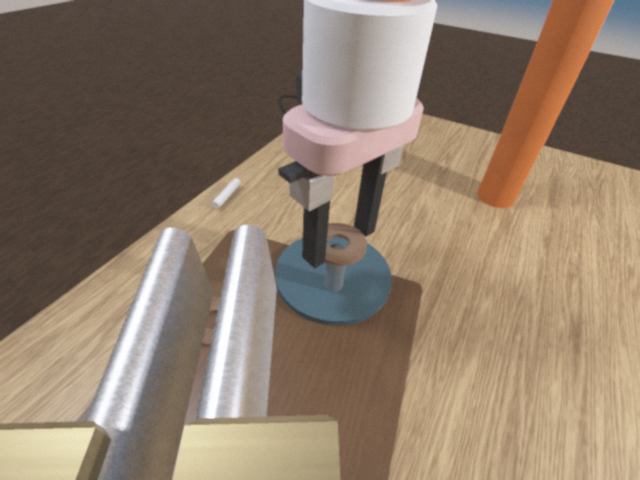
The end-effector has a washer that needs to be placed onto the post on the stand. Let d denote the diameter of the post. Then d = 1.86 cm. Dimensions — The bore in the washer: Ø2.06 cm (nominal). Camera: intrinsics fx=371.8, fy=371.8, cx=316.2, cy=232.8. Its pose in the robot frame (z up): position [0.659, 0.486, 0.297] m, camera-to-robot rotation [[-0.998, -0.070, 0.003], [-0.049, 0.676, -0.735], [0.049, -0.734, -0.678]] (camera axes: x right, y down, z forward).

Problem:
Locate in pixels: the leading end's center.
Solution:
(338, 245)
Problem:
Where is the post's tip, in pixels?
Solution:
(337, 249)
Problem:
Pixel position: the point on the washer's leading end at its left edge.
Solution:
(310, 241)
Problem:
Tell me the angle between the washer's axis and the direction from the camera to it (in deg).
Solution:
46
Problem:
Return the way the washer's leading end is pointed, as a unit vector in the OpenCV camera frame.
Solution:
[-0.05, 0.73, 0.68]
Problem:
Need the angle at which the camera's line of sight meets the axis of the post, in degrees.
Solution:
45
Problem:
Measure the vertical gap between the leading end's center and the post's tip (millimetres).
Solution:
6.4
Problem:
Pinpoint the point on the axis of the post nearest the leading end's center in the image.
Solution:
(338, 244)
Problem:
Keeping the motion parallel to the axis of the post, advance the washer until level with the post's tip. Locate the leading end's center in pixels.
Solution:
(337, 250)
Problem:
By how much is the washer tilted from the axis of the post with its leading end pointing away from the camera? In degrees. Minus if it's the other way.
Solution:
0
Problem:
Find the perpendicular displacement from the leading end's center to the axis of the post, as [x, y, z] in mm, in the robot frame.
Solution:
[-0.1, -0.9, 0.0]
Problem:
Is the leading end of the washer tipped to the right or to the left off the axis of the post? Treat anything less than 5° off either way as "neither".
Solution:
neither
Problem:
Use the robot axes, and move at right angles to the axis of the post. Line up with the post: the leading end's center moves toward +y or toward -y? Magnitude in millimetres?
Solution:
0.9 mm -y
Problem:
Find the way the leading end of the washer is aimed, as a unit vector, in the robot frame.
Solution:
[0.00, 0.00, -1.00]
